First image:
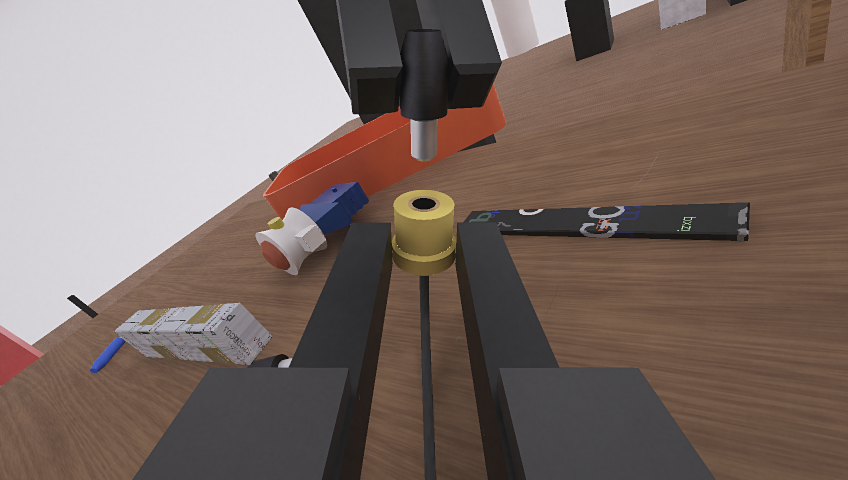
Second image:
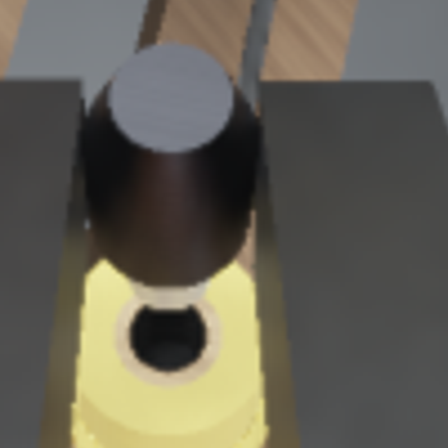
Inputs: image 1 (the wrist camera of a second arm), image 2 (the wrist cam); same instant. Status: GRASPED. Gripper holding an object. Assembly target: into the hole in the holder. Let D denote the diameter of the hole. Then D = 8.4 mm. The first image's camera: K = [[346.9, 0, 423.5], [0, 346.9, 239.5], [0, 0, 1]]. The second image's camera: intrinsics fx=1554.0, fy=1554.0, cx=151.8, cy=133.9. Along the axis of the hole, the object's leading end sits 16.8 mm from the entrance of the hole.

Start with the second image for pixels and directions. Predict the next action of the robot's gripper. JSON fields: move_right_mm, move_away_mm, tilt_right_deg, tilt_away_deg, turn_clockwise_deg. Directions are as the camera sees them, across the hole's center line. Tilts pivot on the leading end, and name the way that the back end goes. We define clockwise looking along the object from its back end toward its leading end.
{"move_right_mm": 0.0, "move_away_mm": 0.0, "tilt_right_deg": 0, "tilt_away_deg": 0, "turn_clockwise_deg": 0}

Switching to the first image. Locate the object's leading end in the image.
[423, 158]

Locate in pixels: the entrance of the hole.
[424, 203]

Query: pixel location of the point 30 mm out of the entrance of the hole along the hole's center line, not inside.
[424, 116]

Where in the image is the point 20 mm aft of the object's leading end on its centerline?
[423, 92]

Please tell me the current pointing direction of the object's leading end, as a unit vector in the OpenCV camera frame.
[0.00, 0.82, 0.58]

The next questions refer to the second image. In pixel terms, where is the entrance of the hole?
[168, 334]

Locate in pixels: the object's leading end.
[168, 273]

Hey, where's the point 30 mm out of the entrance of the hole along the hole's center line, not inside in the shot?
[168, 218]

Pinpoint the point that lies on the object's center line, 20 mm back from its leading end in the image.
[170, 184]

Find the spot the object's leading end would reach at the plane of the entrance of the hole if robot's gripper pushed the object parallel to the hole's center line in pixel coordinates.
[168, 334]

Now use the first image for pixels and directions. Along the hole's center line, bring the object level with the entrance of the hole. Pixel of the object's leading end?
[423, 203]

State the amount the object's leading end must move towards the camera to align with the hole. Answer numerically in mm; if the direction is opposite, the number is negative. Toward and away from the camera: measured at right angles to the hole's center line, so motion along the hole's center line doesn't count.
-0.1

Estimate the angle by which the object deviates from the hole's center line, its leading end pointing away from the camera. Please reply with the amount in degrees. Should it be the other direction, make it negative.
0
